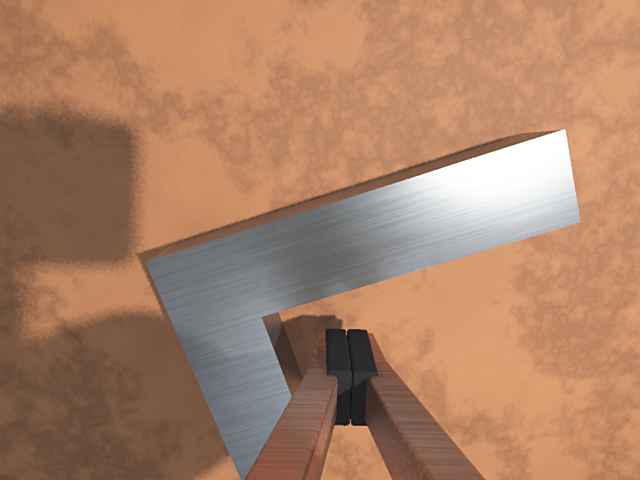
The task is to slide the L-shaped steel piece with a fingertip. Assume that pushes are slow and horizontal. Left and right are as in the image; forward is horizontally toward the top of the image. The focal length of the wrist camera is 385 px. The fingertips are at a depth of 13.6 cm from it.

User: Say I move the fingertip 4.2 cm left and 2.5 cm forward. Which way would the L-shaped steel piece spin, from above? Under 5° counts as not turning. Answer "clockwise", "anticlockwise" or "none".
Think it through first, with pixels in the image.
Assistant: The push goes from (345, 351) to (223, 284).
In the image, it goes mostly left.
The center of mass is at (322, 287). Projected to the push's height, it's at (322, 295).
The push's line passes below the center of mass.
Pushing left, below the center of mass, turns it clockwise.
Answer: clockwise

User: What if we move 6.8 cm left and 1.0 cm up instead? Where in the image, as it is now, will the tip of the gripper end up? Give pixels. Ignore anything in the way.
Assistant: (139, 367)

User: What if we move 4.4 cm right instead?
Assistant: (470, 351)

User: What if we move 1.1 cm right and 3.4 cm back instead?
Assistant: (374, 433)

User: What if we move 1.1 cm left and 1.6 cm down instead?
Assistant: (315, 330)
